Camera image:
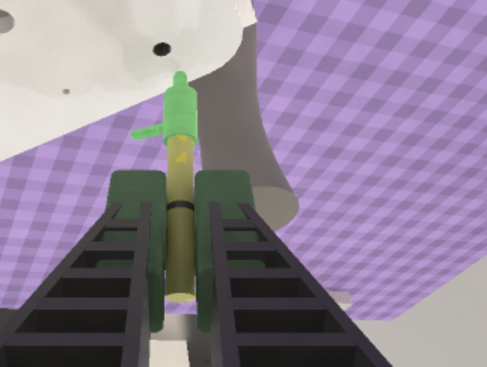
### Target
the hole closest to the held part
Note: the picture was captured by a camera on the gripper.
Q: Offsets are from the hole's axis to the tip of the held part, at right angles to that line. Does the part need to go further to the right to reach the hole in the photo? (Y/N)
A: N

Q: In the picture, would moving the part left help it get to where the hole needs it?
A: Yes

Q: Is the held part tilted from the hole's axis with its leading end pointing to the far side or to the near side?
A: Near side

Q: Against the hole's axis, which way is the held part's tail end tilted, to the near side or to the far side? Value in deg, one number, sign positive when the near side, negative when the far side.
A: -6

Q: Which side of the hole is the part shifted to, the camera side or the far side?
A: The far side, 6.8 mm.

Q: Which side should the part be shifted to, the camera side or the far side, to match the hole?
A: The camera side, 6.8 mm.
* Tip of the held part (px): (180, 73)
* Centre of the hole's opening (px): (162, 49)
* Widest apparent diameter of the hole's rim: 17 px
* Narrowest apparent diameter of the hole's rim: 13 px
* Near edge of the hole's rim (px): (160, 43)
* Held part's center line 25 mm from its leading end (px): (180, 164)
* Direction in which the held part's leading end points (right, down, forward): [0.00, -0.82, 0.58]
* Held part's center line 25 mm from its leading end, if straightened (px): (195, 156)
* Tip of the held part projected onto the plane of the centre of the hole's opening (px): (179, 67)
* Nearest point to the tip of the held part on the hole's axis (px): (163, 56)
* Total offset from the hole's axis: 7.6 mm
